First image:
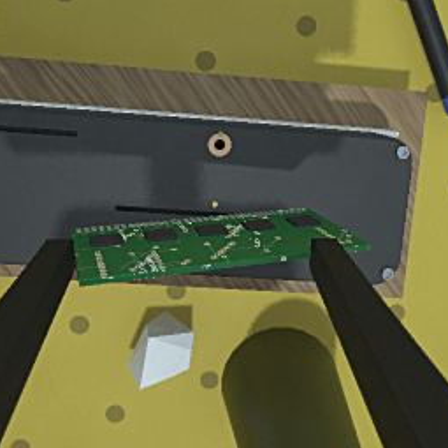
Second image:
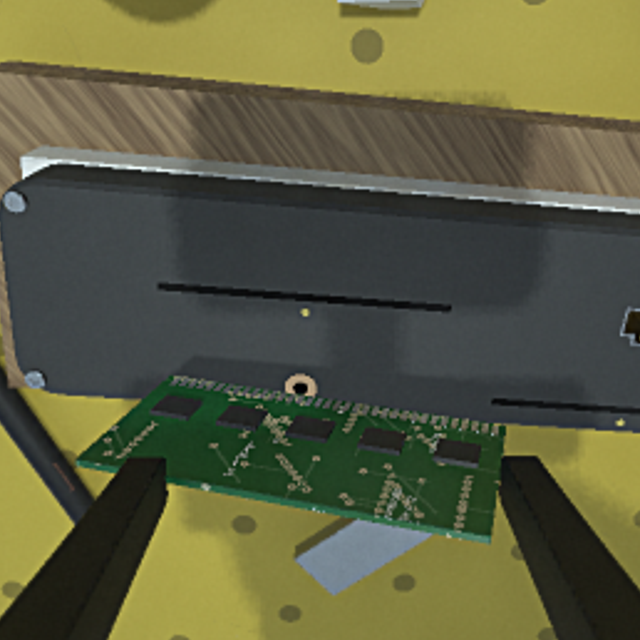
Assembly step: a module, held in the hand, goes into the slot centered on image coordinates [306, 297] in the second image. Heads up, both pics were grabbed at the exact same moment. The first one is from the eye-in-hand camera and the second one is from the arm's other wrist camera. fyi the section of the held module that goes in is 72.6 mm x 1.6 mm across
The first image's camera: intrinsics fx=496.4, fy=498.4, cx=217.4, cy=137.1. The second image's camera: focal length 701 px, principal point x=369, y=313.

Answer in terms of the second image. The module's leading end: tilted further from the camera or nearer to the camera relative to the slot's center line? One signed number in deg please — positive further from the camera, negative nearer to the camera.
1
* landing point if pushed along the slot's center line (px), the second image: x=332, y=327
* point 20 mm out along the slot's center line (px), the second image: x=301, y=333
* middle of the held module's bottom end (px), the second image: x=329, y=402
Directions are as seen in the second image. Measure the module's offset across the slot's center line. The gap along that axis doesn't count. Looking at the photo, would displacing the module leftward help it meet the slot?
Yes
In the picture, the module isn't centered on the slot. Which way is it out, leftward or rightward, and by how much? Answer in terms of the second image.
Rightward, 7.3 mm
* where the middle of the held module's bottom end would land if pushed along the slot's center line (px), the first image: x=196, y=192
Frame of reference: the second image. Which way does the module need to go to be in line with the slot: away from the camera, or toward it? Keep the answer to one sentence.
It needs to go toward the camera.
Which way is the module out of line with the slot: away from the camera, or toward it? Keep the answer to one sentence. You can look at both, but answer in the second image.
It is out of line away from the camera.
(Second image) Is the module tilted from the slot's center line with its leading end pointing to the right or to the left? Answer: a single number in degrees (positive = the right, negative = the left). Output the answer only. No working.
16
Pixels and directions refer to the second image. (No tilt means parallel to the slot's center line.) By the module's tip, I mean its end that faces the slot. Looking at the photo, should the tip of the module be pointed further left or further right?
It should be pointed further left.
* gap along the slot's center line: 35.7 mm
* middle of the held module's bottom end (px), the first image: x=198, y=219
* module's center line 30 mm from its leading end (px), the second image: x=277, y=486
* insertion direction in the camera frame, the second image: [-0.03, -0.41, 0.91]
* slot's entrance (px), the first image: x=214, y=214
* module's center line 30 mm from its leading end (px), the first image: x=234, y=257
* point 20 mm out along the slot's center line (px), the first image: x=217, y=230
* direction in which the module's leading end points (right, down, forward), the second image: [0.24, -0.36, 0.90]
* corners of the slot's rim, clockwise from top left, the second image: x=161, y=282, x=447, y=304, x=446, y=312, x=162, y=290
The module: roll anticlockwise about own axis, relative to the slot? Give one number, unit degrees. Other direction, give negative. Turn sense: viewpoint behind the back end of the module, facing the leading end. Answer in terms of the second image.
4
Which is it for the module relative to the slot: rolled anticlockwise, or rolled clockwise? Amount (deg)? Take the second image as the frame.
anticlockwise, 4 deg
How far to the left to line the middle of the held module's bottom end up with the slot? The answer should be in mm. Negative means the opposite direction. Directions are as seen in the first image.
-6.5
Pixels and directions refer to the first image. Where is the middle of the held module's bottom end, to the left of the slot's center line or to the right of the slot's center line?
left
